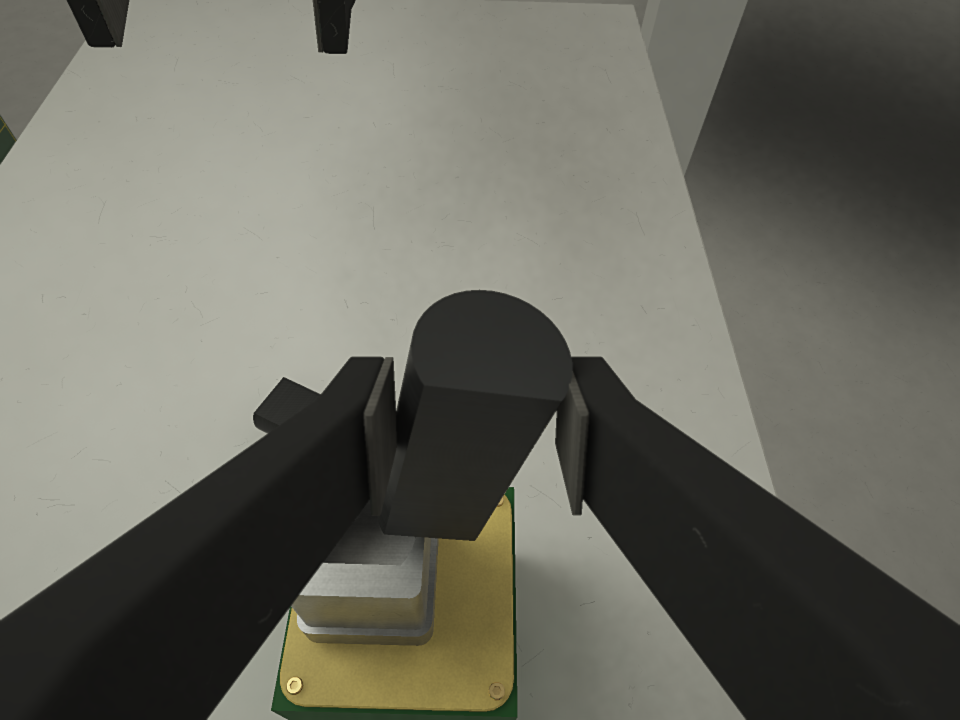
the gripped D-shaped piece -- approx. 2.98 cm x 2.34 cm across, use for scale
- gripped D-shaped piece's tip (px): (431, 507)
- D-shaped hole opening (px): (357, 526)
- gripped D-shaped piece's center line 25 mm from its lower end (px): (447, 468)
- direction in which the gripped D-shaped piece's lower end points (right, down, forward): [-0.21, 0.56, 0.80]
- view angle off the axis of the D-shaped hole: 22 degrees
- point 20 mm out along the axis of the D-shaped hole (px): (347, 497)
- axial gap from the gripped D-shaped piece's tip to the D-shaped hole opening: 8.9 mm
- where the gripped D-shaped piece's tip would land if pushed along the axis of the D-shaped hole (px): (432, 519)
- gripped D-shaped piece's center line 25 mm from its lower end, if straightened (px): (428, 466)
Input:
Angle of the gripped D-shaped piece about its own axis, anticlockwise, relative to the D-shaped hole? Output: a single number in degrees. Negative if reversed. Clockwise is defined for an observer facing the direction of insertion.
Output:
1
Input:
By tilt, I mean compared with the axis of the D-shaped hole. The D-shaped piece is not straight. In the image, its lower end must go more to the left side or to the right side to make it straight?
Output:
right
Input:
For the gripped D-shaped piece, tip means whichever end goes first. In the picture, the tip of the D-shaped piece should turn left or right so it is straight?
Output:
right
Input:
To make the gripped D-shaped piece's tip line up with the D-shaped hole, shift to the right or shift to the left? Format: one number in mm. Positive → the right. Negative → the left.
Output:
-20.9
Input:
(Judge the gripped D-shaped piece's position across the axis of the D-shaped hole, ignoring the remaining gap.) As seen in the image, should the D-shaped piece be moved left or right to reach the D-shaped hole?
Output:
Left
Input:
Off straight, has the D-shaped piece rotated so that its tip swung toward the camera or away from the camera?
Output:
Away from the camera
